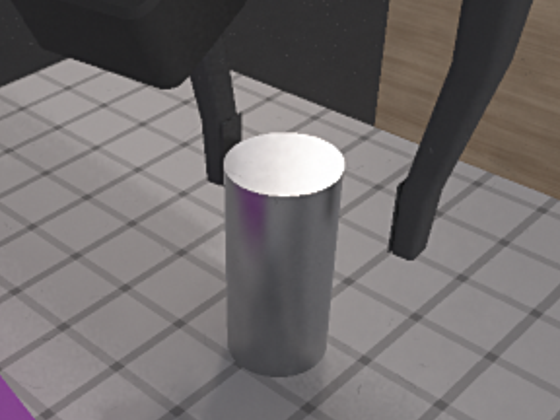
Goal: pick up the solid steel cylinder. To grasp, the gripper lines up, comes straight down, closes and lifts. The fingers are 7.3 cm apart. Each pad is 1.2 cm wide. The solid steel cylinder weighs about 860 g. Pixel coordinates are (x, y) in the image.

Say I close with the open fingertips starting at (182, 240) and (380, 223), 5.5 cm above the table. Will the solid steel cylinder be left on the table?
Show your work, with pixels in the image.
Way in: clear.
The fingers overlap it by 2.9 cm from their tips.
Width at the pads: 4.0 cm
Once gripped, the pads press on it head-on.
Weight: about 860 g
Center of mass: (279, 260), 0.1 cm horizontally from the middle of where it's gripped
The pads can hold that.
Answer: No.
